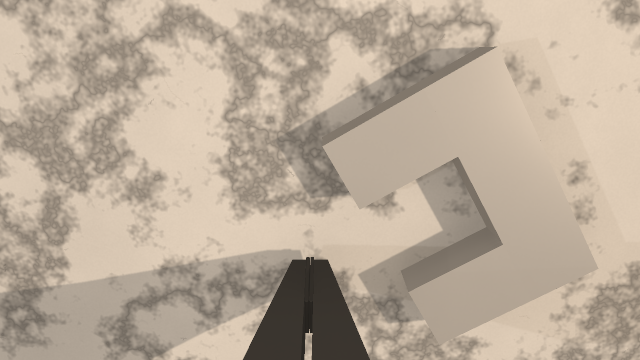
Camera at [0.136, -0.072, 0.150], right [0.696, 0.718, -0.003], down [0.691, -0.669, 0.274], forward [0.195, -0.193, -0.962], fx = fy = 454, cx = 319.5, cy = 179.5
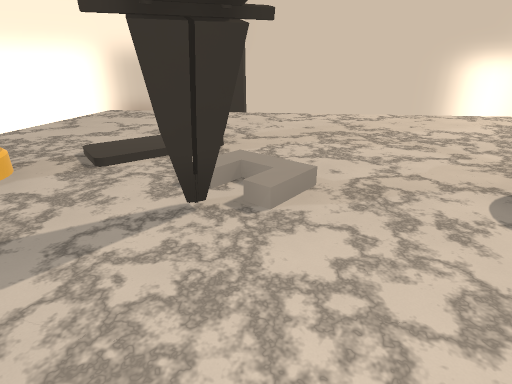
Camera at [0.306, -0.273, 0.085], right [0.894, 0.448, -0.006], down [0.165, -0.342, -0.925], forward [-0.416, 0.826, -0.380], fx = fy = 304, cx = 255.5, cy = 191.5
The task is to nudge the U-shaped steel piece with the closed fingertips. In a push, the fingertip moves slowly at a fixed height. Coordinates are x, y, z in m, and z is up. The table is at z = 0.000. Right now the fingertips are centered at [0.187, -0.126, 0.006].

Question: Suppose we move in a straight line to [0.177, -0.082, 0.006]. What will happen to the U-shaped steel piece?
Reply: It slides, and turns clockwise by about 20° (seen from above).
